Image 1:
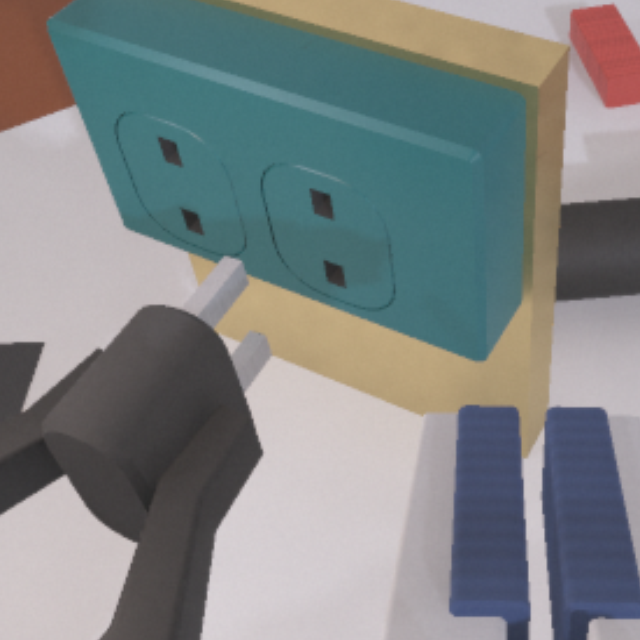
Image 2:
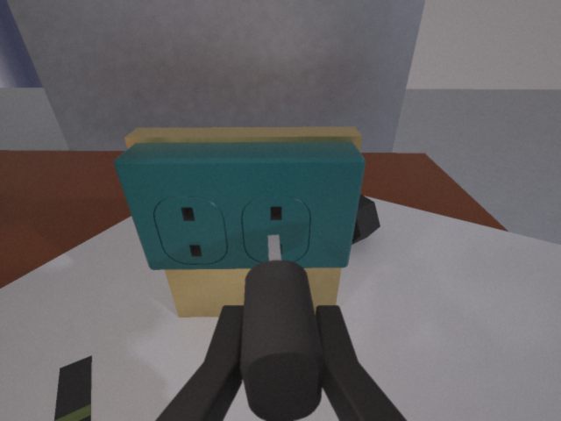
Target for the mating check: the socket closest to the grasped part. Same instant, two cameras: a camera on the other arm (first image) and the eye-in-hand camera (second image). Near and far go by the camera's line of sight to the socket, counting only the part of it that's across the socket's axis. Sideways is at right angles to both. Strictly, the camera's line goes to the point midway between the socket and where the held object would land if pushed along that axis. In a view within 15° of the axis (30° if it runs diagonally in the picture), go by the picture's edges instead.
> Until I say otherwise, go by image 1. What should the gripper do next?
Tilt the grasped part's tail end 2° left, pivoting on its leading end. Roll it 2° clockwise, as seen from its tail end. Shift the grasped part 3.7 mm right and 4.8 mm to the far side. Then push it straight in.

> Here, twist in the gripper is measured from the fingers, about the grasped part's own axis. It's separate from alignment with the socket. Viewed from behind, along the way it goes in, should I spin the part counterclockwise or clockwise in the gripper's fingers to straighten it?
clockwise
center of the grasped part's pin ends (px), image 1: [250, 306]
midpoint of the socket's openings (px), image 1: [328, 240]
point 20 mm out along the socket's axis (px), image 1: [278, 301]
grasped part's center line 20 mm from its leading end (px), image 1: [194, 378]
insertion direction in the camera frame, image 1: [0.45, -0.68, 0.58]
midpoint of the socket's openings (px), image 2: [276, 232]
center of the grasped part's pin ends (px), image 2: [275, 262]
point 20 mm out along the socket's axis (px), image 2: [276, 261]
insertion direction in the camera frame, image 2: [-0.02, -0.54, 0.84]
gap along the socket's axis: 27.6 mm
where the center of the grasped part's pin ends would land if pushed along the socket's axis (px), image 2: [275, 222]
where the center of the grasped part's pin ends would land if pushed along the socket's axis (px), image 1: [323, 220]

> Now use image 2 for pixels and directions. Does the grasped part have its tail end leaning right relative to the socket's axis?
yes
